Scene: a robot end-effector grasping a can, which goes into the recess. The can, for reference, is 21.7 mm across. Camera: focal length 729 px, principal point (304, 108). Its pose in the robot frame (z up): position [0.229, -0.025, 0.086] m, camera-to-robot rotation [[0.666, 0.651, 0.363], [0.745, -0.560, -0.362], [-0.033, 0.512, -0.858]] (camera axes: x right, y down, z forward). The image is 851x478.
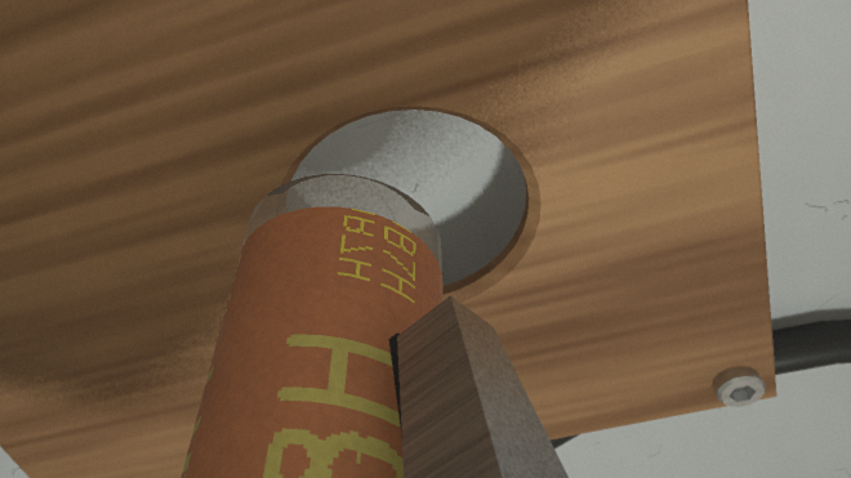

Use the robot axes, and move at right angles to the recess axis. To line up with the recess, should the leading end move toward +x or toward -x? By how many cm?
+x, 0.88 cm

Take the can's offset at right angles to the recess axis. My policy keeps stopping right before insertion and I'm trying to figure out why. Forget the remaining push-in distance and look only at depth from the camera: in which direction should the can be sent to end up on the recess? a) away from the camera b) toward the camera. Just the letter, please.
a

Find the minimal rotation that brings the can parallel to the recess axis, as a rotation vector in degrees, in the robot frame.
[-8, -1, 0]

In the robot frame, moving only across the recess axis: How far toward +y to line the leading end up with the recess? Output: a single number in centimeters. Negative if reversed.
0.31

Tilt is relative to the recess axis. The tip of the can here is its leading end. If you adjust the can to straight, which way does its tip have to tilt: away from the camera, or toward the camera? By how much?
Away from the camera, 5.7 degrees

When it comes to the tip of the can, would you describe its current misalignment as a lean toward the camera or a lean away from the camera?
Toward

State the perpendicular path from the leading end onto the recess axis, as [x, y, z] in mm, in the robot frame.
[8.8, 3.1, 0.0]

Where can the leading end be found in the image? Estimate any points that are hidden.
(344, 233)

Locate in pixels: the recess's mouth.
(406, 219)

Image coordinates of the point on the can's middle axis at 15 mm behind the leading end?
(330, 345)

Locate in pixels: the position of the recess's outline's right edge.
(530, 210)

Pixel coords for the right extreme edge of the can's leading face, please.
(422, 234)

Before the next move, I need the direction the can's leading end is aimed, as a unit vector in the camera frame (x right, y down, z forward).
[0.13, -0.60, 0.79]

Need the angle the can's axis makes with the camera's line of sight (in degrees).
46.9°

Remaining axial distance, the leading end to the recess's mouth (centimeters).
0.82 cm

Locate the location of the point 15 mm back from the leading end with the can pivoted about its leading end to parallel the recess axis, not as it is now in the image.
(346, 335)

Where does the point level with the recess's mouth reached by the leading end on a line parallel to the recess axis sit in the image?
(343, 189)
